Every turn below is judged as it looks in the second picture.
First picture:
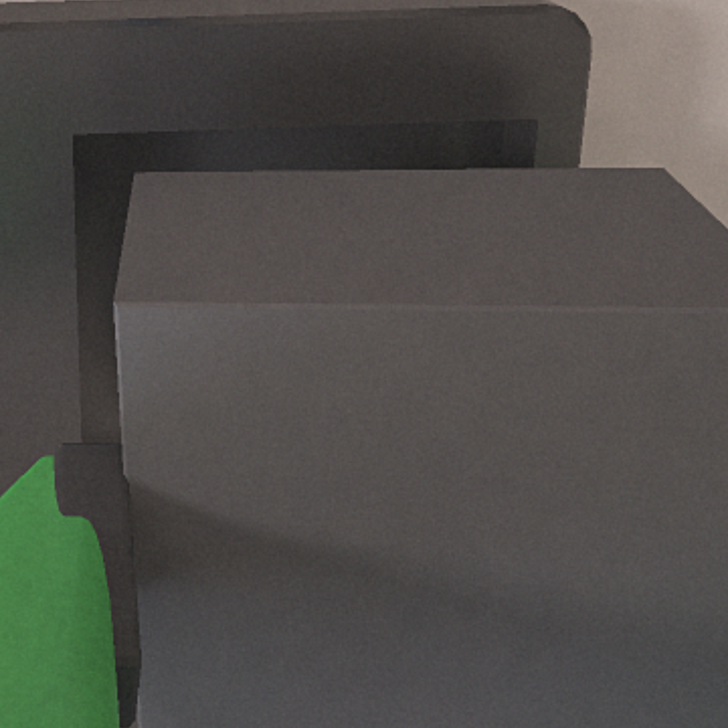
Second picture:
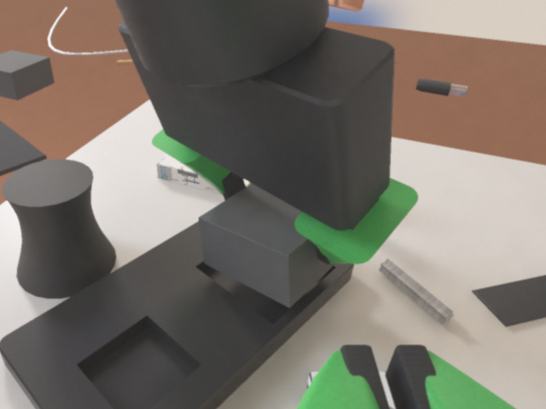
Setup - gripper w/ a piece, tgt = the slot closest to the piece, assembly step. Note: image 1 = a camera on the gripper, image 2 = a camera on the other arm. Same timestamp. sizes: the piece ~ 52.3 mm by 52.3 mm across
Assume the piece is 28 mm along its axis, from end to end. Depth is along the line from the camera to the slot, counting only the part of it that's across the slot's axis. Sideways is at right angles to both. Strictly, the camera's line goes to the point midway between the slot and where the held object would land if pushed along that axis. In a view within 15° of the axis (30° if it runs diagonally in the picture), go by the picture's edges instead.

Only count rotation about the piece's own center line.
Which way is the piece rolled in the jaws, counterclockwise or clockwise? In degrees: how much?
Counterclockwise, 4 degrees
